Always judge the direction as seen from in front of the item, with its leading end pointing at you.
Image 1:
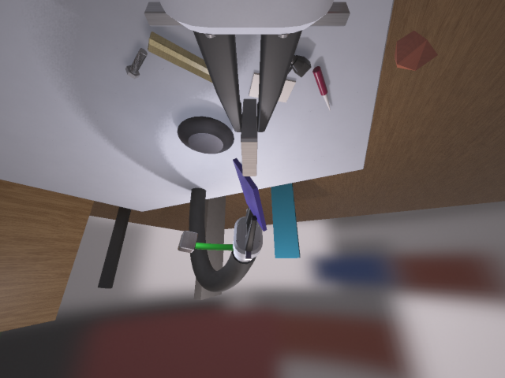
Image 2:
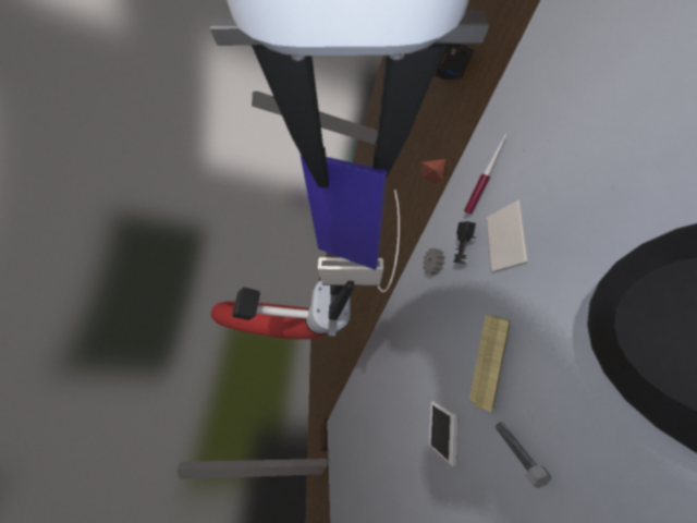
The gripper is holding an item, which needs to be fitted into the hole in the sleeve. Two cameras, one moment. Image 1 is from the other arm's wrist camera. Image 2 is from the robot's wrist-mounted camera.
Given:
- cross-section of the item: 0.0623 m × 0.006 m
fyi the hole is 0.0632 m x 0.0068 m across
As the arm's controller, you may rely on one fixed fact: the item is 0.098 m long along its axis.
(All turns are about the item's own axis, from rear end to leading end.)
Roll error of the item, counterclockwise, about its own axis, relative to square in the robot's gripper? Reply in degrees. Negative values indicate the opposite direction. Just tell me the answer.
26
